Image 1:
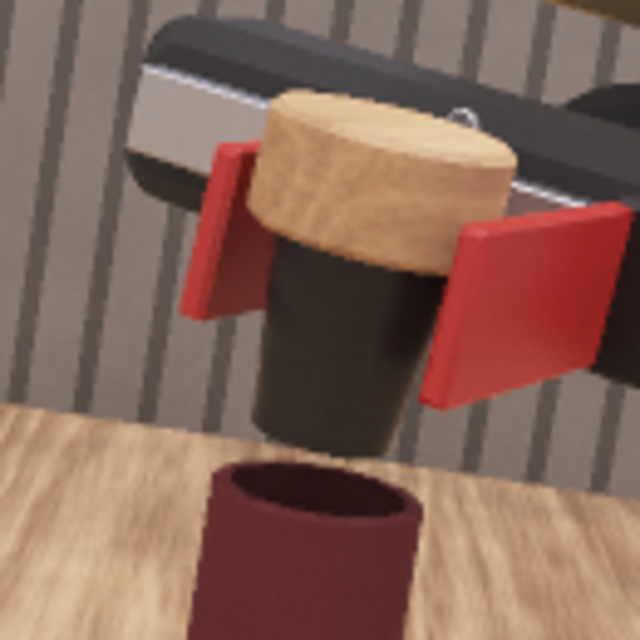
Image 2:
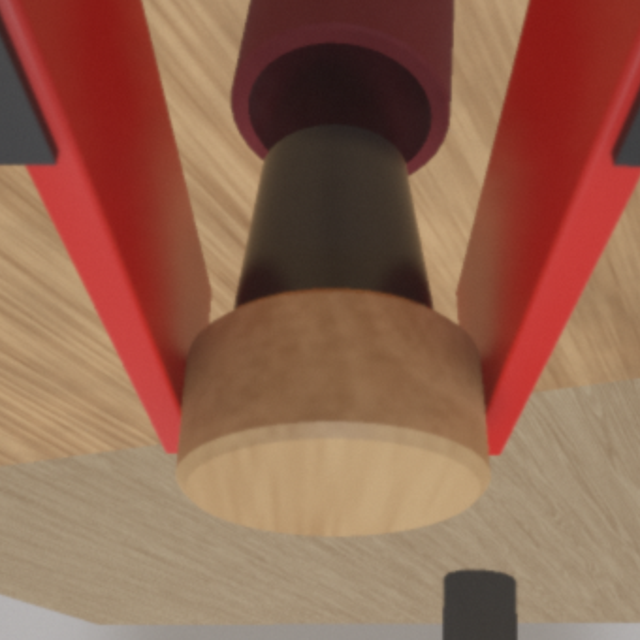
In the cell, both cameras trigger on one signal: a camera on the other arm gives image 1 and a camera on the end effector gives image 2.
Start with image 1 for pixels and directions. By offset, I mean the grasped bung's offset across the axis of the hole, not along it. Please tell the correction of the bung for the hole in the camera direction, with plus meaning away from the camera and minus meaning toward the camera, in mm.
+2 mm

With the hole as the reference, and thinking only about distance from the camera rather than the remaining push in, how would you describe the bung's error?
Closer to the camera than the target

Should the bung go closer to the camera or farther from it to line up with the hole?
Farther

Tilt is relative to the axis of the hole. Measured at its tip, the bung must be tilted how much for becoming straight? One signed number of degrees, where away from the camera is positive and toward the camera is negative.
-3°

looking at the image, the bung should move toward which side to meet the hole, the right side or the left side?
the right side

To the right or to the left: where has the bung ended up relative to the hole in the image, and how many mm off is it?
To the left, 1 mm

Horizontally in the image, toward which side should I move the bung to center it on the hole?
The right.

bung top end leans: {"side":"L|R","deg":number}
{"side":"R","deg":4}

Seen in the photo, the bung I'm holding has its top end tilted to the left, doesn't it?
No
